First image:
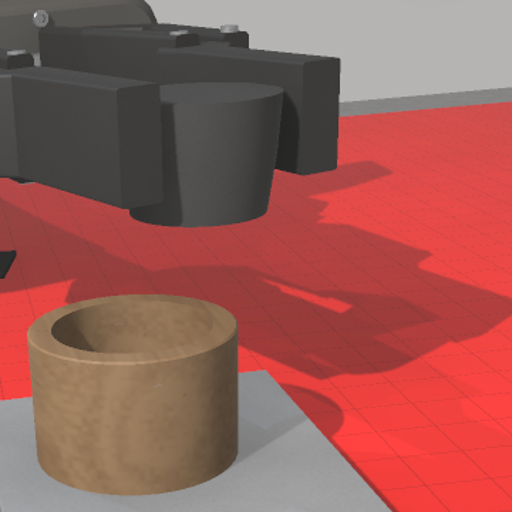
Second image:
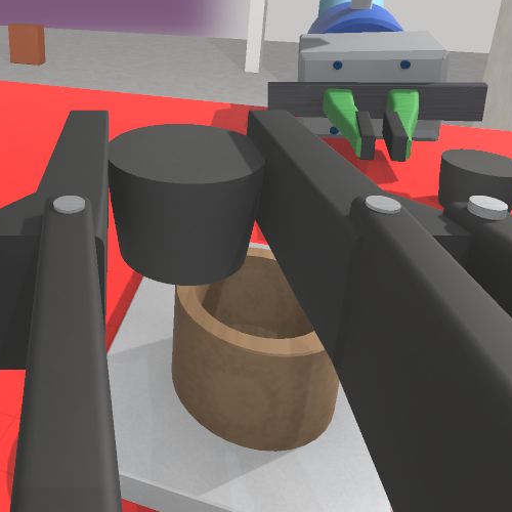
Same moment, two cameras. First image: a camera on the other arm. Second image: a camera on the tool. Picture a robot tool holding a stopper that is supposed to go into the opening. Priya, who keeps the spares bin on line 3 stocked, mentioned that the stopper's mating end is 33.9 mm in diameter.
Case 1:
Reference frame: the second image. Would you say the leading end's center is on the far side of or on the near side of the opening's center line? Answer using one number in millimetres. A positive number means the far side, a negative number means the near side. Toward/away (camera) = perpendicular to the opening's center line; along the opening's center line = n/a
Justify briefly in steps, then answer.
The second image: leading end at (181, 246), opening at (259, 292)
The first image: leading end at (198, 211), opening at (131, 325)
Let g be the gap along the axis, d the offset away from the second image's camera, and s the offset to the right in the second image
s ≈ -20.1 mm
In the second image it looks 6.9 mm out along the axis: 0.81 g + 0.58 d + 0.05 s = 6.9
In the first image it looks 24.5 mm out along the axis: 0.95 g - 0.31 d - 0.09 s = 24.5
Solving: g = 19.5 mm, d = -13.6 mm
Answer: -13.6
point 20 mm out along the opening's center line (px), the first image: (127, 233)
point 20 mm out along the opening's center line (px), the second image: (266, 226)
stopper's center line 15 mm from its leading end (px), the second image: (183, 190)
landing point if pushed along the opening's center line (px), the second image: (178, 313)
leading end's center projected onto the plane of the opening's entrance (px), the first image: (199, 295)
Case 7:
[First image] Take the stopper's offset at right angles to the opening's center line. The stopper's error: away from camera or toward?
Away from the camera.
